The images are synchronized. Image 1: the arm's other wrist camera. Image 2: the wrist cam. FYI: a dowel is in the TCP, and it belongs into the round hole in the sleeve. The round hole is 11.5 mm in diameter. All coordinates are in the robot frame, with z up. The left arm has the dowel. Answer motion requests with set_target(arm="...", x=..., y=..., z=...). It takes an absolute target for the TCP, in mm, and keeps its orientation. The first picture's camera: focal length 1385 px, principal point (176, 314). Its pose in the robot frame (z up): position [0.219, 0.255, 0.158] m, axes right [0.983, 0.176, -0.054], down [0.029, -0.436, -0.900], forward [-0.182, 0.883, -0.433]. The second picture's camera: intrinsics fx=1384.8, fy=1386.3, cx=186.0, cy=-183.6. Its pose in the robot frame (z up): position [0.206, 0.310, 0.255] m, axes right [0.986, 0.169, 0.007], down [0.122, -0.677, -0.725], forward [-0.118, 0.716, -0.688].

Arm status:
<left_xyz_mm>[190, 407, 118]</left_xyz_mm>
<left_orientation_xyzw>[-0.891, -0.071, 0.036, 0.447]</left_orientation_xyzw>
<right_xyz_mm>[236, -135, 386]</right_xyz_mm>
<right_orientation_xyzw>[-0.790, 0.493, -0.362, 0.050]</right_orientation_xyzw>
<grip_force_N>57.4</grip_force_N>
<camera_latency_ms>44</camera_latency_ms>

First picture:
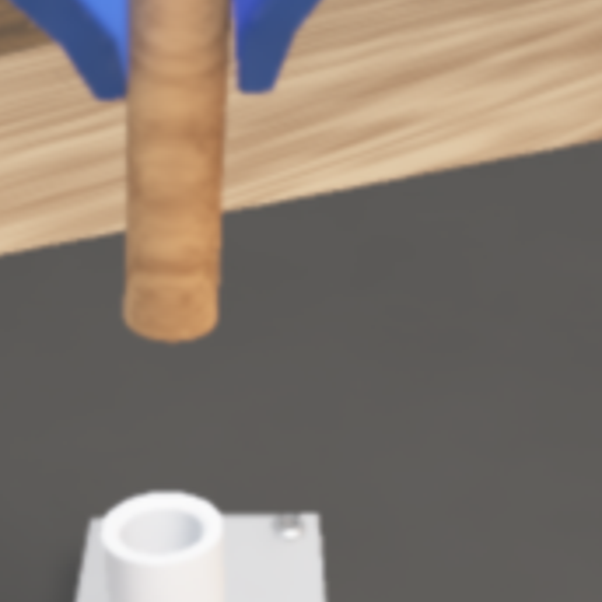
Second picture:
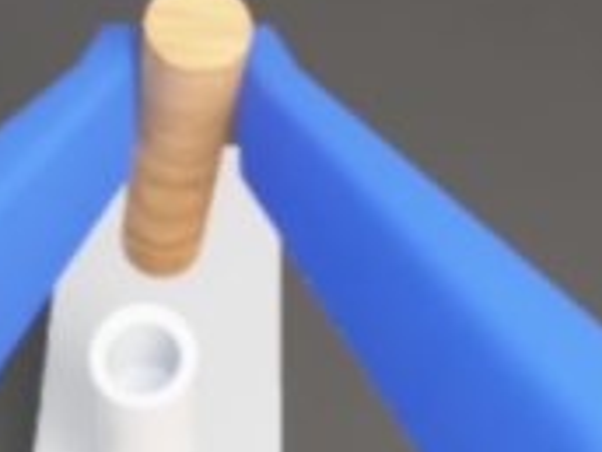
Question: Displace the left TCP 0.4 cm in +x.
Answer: set_target(arm="left", x=194, y=407, z=118)
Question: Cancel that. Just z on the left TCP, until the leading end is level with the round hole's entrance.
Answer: set_target(arm="left", x=190, y=407, z=88)
